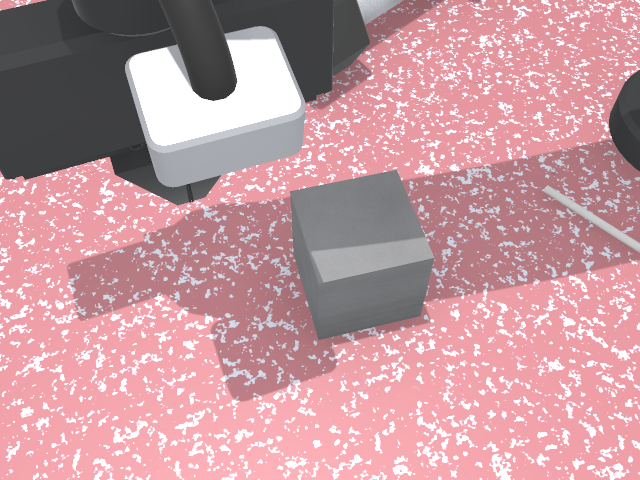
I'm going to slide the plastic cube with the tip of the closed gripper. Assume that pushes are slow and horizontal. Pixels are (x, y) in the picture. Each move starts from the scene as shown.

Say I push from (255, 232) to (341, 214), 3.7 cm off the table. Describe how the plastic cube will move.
It slides, and turns clockwise by about 35° (seen from above).

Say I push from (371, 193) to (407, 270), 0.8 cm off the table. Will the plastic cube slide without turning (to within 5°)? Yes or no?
No
